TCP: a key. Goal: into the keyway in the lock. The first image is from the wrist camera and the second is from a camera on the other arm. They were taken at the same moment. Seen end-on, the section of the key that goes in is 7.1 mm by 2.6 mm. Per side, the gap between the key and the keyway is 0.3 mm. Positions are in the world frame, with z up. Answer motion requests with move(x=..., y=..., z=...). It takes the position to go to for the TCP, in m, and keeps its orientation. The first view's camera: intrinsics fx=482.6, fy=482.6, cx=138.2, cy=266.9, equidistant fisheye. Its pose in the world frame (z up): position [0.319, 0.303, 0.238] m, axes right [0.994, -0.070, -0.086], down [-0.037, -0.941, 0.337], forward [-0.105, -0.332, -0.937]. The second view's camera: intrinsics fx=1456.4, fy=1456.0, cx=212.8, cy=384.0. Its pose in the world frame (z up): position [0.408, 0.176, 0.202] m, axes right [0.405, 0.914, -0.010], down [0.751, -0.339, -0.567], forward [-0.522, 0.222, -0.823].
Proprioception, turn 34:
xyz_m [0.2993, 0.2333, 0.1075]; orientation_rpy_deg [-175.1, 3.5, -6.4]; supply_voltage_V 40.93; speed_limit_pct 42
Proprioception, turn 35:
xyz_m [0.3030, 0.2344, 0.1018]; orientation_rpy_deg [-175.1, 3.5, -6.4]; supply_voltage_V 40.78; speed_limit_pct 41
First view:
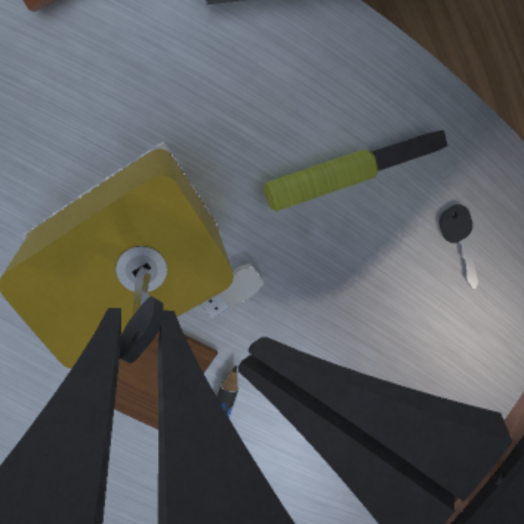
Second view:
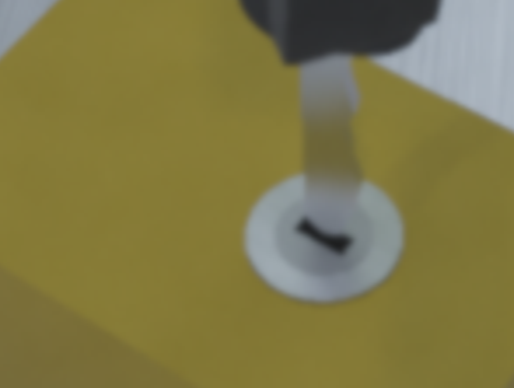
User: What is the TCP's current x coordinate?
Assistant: 0.3030 m
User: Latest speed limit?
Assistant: 41%
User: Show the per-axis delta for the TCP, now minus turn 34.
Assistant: [0.0037, 0.0011, -0.0057]
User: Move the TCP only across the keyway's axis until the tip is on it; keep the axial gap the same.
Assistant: move(x=0.3022, y=0.2334, z=0.1017)
